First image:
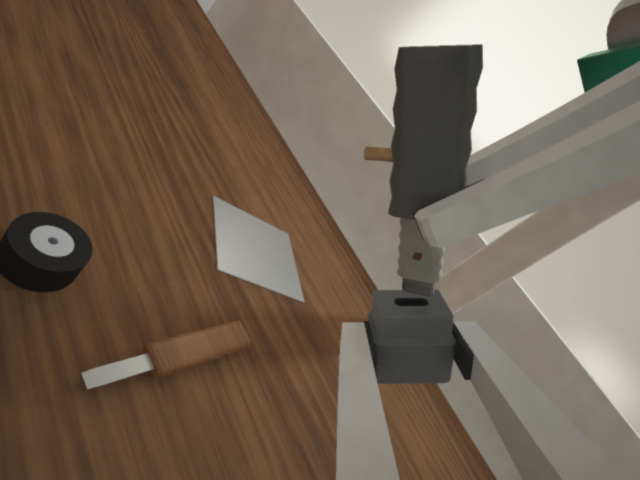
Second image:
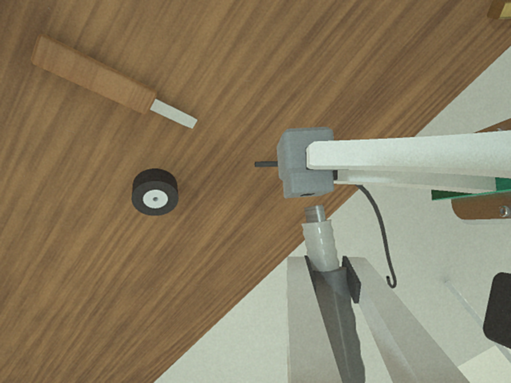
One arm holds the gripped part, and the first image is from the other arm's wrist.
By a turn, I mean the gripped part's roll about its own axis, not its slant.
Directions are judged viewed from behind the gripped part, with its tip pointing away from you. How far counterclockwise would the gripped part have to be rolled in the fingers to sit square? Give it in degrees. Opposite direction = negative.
28
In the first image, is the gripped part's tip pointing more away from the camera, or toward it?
Away
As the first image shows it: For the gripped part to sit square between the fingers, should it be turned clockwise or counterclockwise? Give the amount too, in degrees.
Counterclockwise, 28°
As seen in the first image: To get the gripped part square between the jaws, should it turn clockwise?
No
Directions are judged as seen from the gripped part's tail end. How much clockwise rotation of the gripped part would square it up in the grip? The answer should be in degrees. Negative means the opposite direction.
-28
